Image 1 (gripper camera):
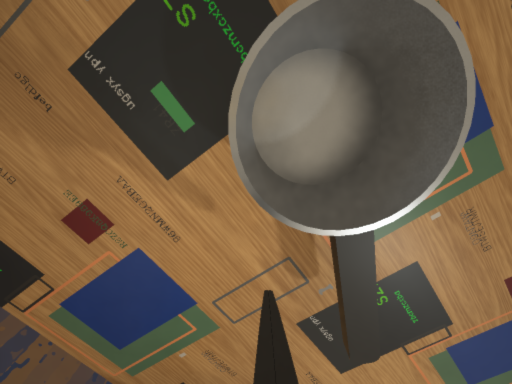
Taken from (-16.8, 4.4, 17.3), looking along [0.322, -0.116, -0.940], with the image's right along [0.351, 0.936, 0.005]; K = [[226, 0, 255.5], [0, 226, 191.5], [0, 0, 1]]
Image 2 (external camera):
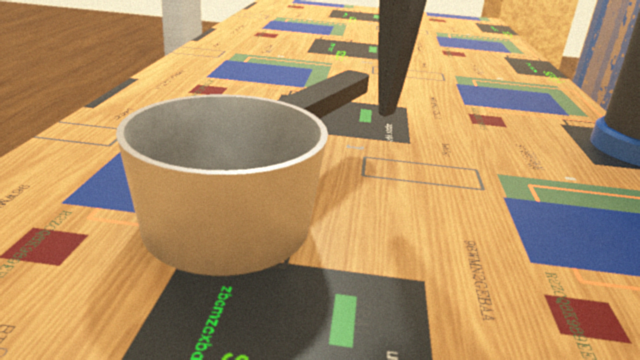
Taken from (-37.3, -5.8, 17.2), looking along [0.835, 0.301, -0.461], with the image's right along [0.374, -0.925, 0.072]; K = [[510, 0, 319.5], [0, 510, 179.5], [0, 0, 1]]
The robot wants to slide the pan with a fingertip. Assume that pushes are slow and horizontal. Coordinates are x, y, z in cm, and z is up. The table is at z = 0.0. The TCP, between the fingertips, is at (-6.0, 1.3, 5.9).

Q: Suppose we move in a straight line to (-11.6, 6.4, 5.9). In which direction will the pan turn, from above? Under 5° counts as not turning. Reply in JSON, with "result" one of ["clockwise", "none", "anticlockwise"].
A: {"result": "none"}

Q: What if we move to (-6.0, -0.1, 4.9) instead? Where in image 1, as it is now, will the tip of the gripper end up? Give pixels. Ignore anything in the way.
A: (248, 290)

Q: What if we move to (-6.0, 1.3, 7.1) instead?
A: (269, 310)
